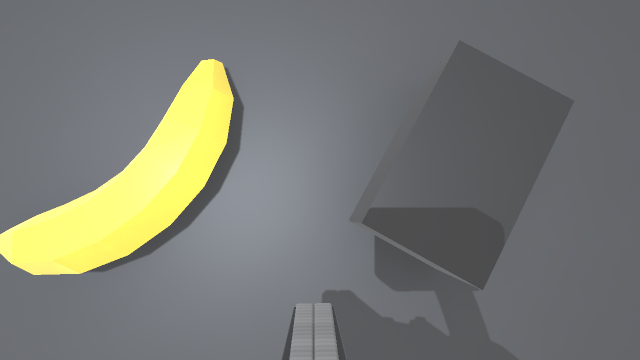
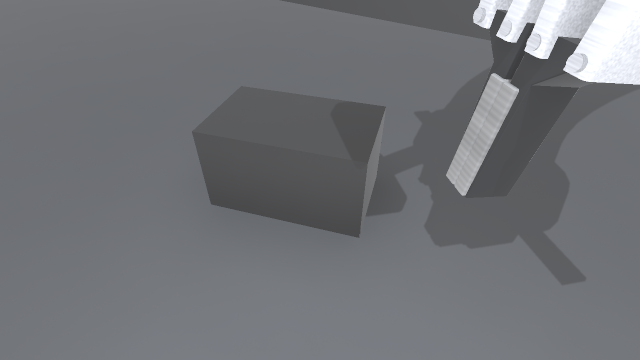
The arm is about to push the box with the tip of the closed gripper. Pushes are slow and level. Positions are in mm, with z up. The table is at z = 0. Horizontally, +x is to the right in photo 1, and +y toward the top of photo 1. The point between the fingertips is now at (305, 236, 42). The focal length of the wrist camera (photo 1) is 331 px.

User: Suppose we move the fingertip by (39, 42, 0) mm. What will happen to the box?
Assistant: It slides along with almost no turn.
